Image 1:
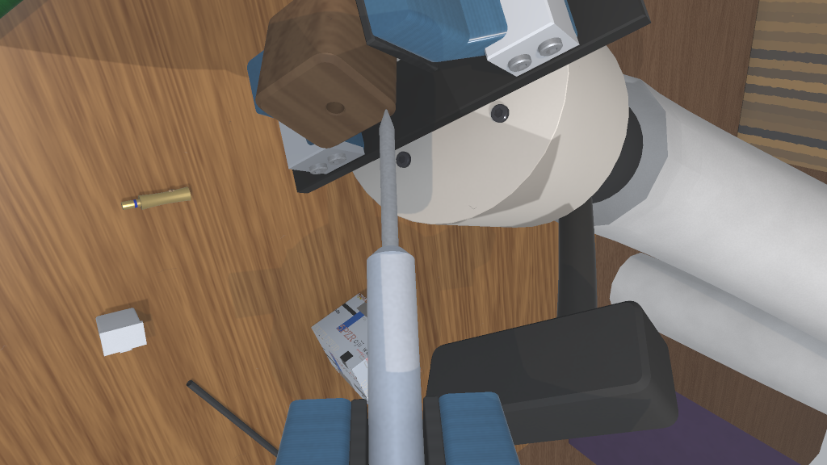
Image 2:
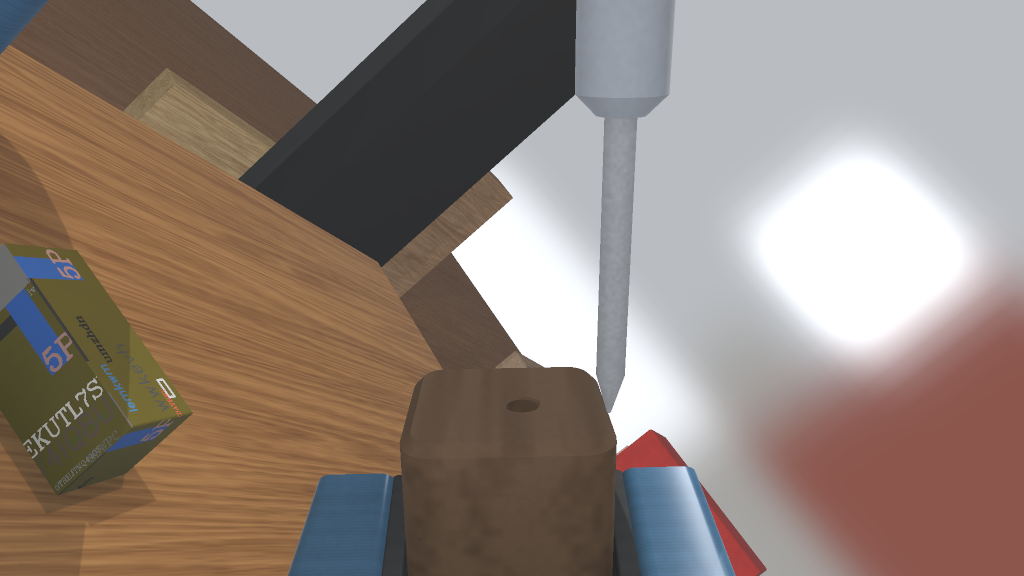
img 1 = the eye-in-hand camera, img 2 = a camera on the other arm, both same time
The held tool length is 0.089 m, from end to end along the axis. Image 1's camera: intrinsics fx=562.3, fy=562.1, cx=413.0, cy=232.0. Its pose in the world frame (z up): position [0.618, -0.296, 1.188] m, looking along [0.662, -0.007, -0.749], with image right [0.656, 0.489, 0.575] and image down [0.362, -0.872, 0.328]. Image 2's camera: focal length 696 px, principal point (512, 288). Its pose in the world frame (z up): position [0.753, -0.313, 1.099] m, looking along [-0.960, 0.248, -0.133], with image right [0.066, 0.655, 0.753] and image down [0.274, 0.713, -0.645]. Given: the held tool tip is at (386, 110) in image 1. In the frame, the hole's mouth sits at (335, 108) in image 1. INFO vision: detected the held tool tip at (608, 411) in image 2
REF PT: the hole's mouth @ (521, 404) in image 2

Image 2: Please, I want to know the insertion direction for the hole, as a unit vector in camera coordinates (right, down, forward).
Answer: [0.01, 0.96, 0.28]
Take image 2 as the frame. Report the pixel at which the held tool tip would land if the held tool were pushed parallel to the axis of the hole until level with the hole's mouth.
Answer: (608, 424)
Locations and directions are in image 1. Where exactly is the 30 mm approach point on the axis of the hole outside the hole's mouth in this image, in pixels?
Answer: (324, 232)
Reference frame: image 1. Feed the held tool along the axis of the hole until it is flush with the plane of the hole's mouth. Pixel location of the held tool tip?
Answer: (386, 104)
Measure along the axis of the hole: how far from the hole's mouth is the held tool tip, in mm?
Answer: 1.6 mm
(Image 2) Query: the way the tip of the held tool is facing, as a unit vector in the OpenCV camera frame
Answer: [0.01, 0.94, 0.35]
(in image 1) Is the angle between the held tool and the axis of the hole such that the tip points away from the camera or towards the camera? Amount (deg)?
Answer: 3.1° towards
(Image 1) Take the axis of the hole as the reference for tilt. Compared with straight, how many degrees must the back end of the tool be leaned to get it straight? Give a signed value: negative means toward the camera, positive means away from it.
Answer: -3.1°
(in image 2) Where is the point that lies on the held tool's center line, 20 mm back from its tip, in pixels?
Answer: (615, 238)
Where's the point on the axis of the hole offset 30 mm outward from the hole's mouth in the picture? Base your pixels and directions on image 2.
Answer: (519, 148)
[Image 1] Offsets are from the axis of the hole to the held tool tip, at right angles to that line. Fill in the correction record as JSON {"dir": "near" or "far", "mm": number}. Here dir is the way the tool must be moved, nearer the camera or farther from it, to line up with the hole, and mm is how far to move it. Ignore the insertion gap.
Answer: {"dir": "far", "mm": 2.7}
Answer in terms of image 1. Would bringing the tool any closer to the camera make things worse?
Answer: Yes
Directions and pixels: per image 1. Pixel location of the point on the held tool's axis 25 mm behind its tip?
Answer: (389, 216)
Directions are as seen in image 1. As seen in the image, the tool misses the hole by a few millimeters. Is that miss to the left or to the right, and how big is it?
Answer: To the right, 10.7 mm
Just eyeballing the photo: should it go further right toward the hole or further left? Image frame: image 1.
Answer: It should go further left.
